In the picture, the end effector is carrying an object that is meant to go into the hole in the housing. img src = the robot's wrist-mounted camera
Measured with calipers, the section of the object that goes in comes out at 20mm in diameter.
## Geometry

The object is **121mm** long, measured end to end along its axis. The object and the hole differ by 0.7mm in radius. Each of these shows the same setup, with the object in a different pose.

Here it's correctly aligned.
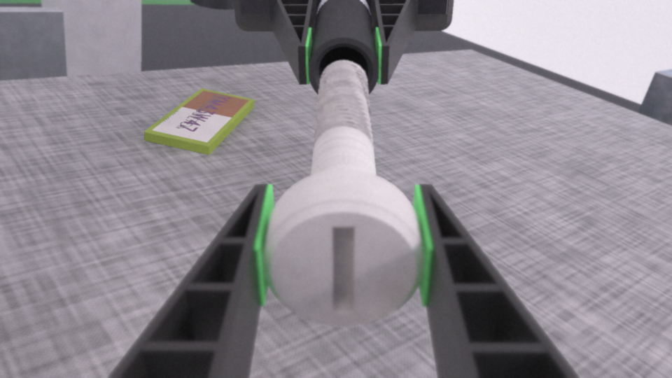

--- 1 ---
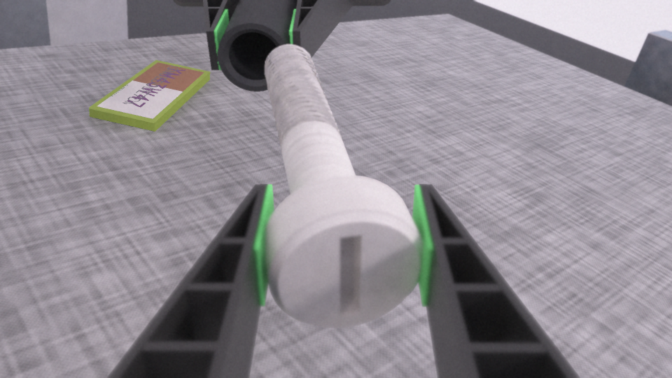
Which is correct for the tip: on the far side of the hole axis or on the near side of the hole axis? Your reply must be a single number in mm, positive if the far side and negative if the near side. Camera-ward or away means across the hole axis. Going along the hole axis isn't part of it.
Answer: -5.5

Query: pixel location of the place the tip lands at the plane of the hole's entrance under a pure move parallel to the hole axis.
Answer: [290, 56]

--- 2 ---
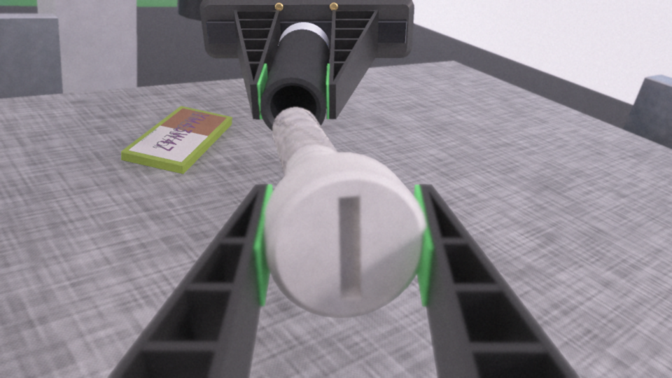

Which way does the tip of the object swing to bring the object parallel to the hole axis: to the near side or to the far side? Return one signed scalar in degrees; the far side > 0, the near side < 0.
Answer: -14

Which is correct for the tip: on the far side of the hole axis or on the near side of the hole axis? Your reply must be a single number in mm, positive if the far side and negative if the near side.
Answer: -0.5

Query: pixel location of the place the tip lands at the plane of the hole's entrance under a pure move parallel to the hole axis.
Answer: [298, 109]
